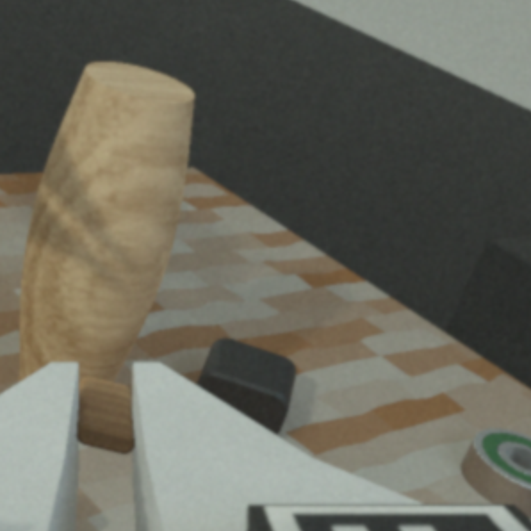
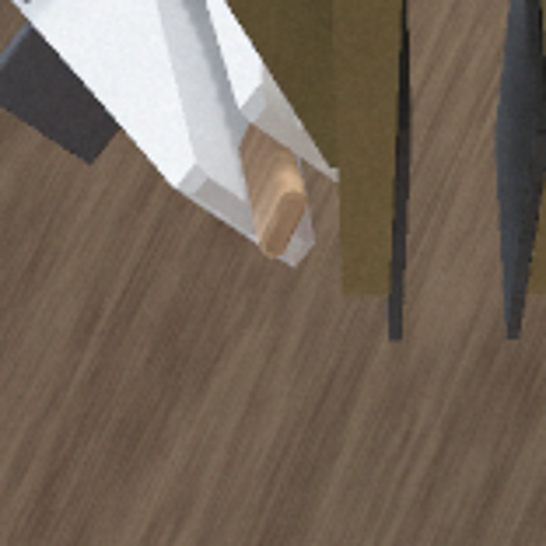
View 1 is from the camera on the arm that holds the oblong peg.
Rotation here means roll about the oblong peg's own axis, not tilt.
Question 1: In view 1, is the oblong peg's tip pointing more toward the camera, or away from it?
away
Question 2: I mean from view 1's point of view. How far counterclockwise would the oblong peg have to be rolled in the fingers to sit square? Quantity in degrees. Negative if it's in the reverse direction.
13.9
